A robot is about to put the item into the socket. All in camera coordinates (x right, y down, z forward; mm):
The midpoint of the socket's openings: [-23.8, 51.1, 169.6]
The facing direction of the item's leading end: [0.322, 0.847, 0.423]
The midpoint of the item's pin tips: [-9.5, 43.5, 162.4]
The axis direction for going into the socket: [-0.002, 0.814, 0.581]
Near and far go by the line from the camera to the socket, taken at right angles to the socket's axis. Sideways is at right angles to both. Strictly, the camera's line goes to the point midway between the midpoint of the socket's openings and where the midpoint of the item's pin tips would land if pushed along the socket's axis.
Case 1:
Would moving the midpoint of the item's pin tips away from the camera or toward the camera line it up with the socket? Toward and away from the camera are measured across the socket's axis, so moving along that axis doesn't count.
Away

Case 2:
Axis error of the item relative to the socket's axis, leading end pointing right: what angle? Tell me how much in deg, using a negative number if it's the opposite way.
17

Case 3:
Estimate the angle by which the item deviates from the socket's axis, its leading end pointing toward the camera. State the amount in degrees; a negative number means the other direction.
12

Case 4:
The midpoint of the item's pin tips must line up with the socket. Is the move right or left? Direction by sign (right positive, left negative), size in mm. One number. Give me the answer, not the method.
-13.9
